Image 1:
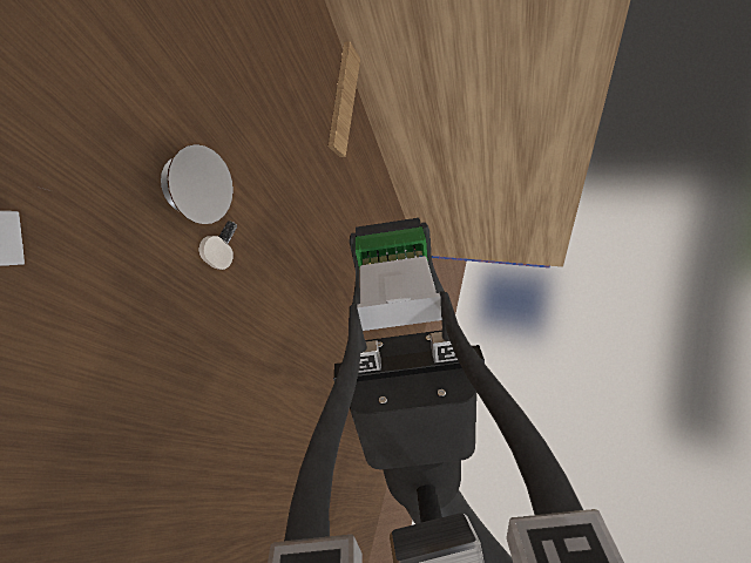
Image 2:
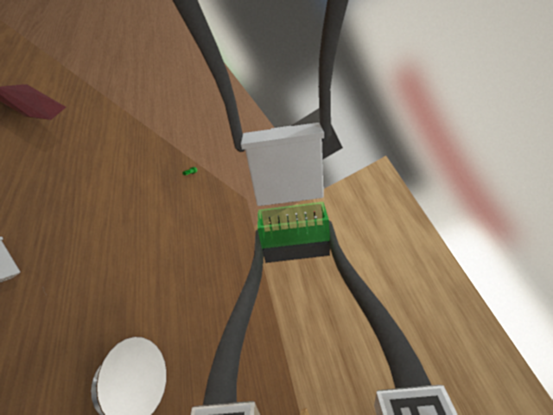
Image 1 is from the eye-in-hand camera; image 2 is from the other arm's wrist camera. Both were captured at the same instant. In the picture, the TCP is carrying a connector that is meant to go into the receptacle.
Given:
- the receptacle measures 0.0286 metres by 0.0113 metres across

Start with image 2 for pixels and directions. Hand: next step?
It's lined up and straight, so push it straight in.

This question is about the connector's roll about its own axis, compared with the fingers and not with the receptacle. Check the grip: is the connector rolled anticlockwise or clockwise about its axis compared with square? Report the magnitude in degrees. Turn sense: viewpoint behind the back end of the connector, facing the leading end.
0 deg
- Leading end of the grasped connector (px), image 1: x=394, y=271
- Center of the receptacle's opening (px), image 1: x=392, y=258
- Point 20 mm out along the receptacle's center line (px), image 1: x=396, y=284
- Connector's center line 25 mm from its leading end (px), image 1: x=399, y=309
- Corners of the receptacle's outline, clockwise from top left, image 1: x=358, y=252, x=423, y=242, x=424, y=264, x=363, y=273
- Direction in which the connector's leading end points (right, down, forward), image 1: [-0.04, -0.58, 0.81]
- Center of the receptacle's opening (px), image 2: x=291, y=214
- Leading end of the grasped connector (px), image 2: x=289, y=195
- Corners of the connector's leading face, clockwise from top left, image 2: x=257, y=192, x=319, y=184, x=324, y=198, x=256, y=206
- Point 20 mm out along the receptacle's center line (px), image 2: x=286, y=175
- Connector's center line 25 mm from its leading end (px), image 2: x=282, y=140
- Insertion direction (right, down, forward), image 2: [0.13, 0.81, 0.57]
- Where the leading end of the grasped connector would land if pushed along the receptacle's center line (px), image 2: x=291, y=214
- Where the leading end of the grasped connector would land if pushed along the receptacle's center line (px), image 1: x=392, y=258
